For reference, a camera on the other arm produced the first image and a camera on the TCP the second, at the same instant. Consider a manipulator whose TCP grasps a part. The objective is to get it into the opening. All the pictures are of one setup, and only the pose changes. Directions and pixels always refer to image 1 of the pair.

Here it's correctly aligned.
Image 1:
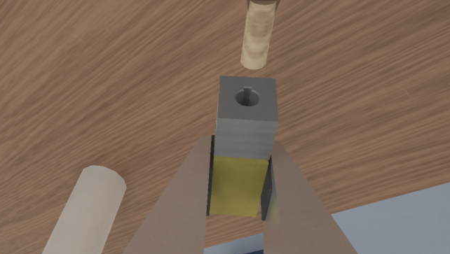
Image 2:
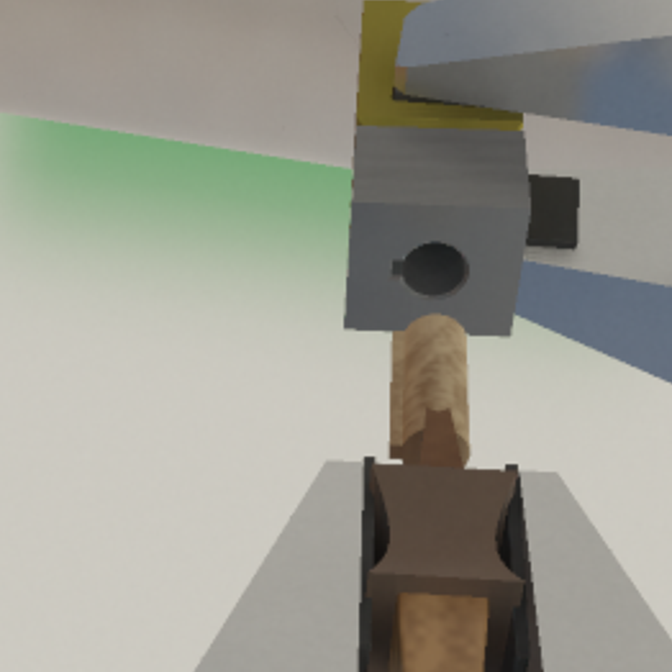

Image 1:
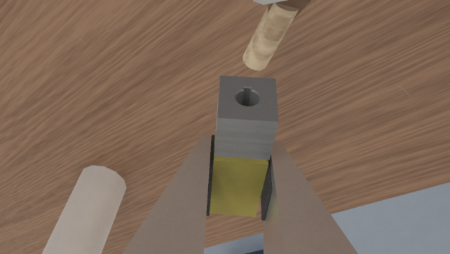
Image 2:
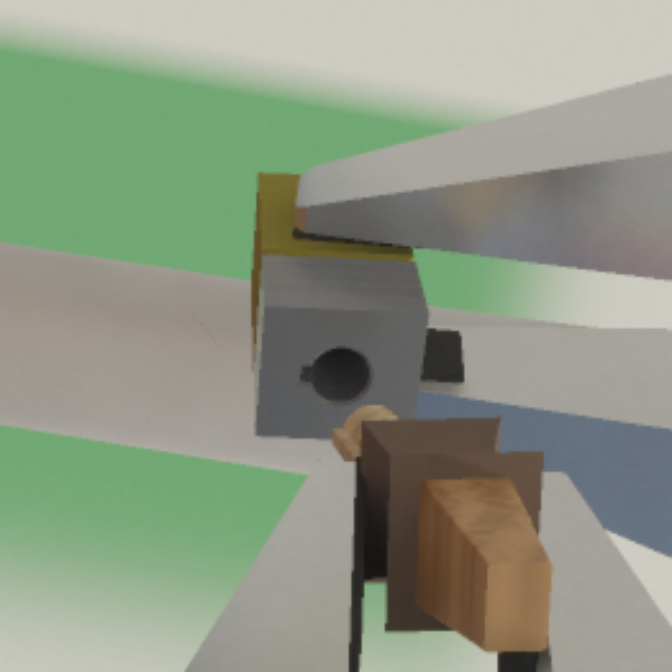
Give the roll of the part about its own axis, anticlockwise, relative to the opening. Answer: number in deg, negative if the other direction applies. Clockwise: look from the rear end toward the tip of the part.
3

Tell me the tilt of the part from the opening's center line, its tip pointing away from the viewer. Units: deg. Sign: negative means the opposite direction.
3

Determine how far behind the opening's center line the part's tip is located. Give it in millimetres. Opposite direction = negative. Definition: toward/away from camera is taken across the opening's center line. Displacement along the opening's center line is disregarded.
-2

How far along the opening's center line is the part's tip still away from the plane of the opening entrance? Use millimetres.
12 mm

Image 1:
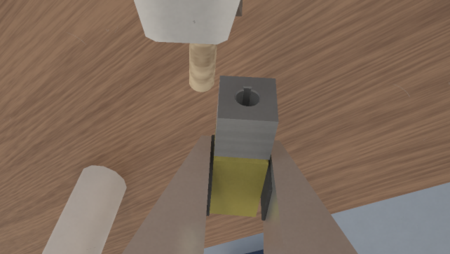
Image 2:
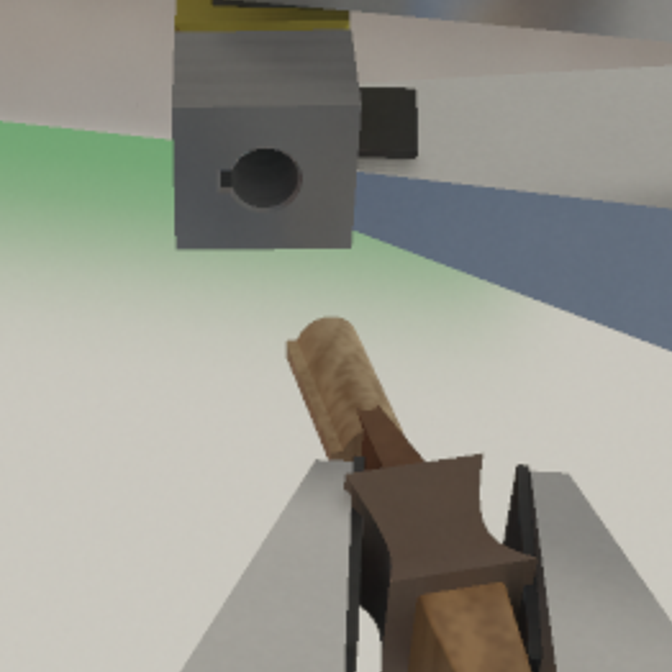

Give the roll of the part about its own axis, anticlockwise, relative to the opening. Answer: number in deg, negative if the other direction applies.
0

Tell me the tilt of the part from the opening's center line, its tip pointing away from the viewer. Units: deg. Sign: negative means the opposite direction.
12

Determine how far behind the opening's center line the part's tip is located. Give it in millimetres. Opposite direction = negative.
-6

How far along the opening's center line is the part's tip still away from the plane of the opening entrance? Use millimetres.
8 mm

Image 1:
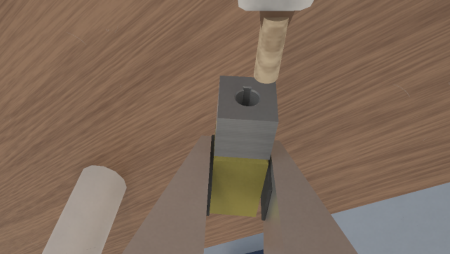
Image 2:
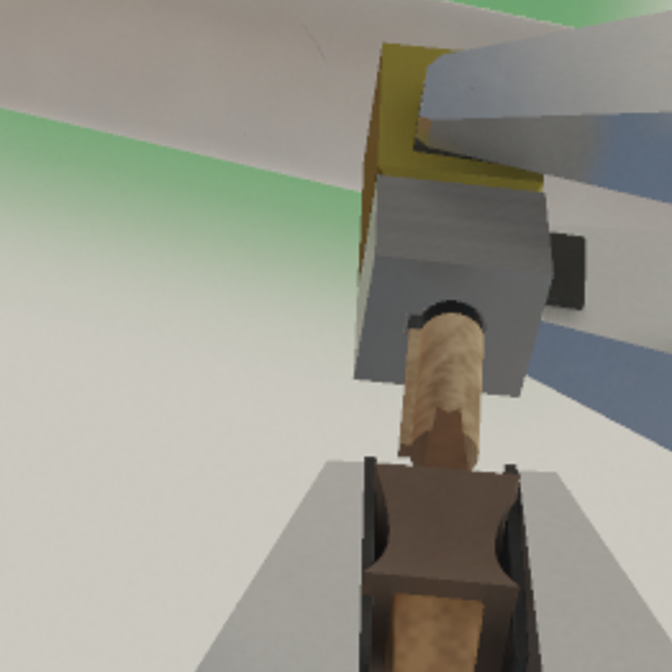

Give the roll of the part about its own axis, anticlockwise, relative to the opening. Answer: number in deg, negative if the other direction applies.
5

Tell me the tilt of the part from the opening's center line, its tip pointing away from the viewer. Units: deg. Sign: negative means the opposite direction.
-3

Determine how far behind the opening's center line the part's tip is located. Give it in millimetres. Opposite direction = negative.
1

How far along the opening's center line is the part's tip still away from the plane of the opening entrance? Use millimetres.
6 mm
